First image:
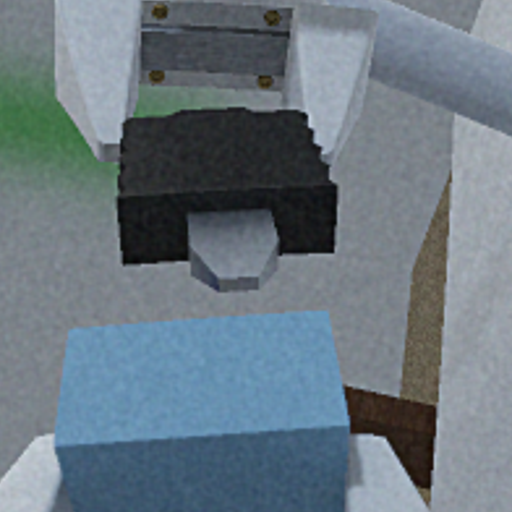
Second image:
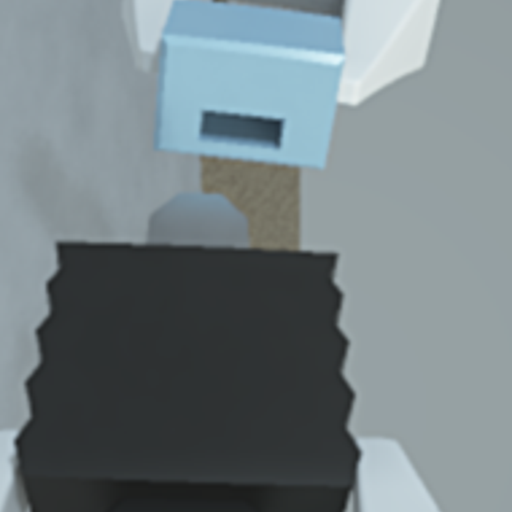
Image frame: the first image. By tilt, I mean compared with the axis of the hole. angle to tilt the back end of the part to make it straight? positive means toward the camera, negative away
+5°
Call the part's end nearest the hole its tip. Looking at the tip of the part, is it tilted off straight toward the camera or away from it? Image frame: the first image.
Toward
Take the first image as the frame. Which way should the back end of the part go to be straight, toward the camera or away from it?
Toward the camera, by 5°.
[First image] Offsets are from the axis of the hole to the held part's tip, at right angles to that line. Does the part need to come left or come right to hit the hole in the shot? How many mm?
Left, 6.3 mm
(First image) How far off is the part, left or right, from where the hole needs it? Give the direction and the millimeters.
6.3 mm right
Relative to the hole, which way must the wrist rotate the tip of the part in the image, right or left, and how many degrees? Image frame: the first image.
Left, 3 degrees
